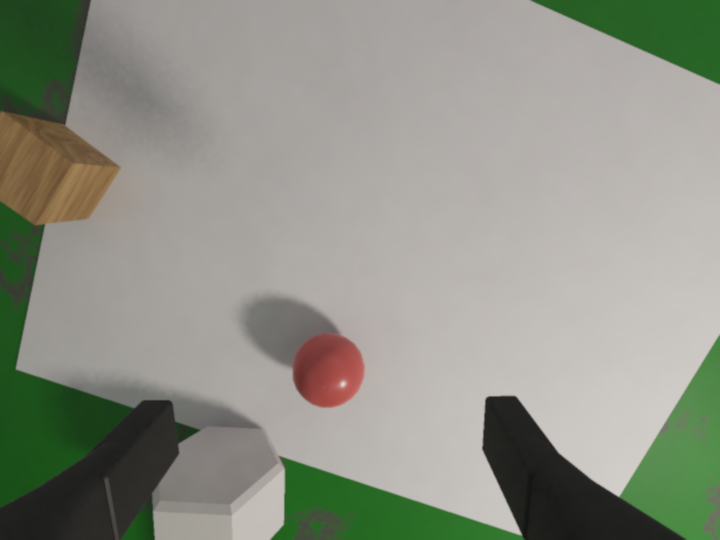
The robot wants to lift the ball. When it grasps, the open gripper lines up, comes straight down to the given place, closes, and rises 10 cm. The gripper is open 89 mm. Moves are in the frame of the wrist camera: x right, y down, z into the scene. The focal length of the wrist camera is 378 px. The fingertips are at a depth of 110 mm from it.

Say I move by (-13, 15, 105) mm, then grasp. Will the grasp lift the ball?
Yes

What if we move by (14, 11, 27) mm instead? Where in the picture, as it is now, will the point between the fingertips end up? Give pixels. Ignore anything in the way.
(375, 425)

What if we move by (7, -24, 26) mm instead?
(354, 328)
